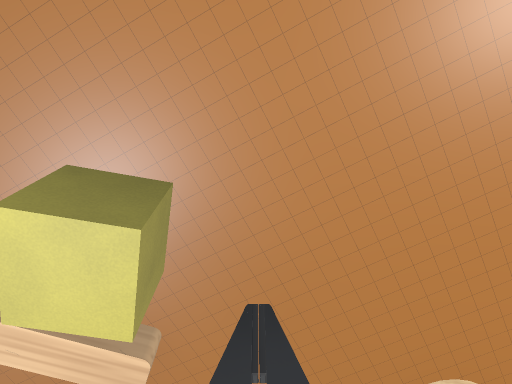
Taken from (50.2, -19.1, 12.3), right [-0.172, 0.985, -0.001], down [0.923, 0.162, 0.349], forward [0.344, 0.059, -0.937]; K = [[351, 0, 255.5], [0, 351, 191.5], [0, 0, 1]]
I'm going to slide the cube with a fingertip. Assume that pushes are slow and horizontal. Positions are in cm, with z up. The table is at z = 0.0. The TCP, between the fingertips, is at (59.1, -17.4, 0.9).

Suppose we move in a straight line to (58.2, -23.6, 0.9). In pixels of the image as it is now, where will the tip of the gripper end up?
(100, 263)

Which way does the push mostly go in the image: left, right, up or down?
left

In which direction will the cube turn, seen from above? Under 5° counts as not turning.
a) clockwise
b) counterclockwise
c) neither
a
